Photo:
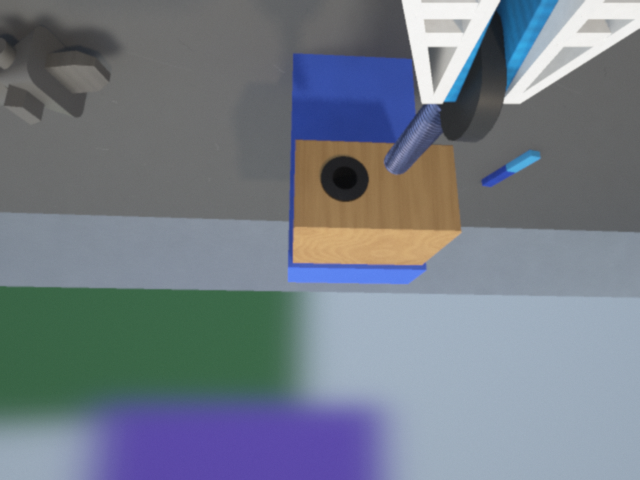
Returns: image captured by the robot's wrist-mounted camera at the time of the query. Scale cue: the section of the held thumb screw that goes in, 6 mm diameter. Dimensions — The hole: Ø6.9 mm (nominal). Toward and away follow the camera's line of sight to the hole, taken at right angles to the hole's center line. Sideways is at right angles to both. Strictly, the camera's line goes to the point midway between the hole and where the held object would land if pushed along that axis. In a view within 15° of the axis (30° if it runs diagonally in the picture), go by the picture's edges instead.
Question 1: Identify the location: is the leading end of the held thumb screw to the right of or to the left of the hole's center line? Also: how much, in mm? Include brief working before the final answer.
Tip at [396, 162], hole at [344, 177]
Gap along the axis ≈ 20.5 mm
Pushed straight in, it lands at [378, 197]
Its miss has a component of 38.5 px right
Scale that way ≈ 3.71 px/mm
Offset = 38.5 / 3.71 = 10.4 mm
Final answer: Right, 10.4 mm
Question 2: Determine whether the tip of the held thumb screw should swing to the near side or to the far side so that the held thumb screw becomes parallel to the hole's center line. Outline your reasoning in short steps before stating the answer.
Tip at [396, 162]
30 mm back along its center line: [456, 92]
If it were straight, that would be at [440, 74]
The difference has a component of 10.4 px to the near side
At about 5.27 px/mm, that's 10.4 / 5.27 = 2.0 mm
Its rear end leans asin(2.0 / 30) = 4° that way, so its tip points to the far side
Final answer: Near side
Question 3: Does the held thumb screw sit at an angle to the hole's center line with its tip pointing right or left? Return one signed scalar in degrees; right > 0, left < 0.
-6
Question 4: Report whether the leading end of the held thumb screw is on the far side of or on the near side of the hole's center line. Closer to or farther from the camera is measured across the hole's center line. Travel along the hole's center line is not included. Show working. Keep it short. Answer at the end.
Tip at [396, 162], hole at [344, 177]
Gap along the axis ≈ 20.5 mm
Pushed straight in, it lands at [378, 197]
Its miss has a component of 6.8 px to the near side
Scale that way ≈ 3.38 px/mm
Offset = 6.8 / 3.38 = 2.0 mm
Final answer: Near side
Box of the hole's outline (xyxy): [332, 166, 357, 189]
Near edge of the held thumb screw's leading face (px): [392, 173]
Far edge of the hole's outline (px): [349, 167]
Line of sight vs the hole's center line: 26°
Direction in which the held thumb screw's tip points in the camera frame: [-0.14, 0.19, 0.97]
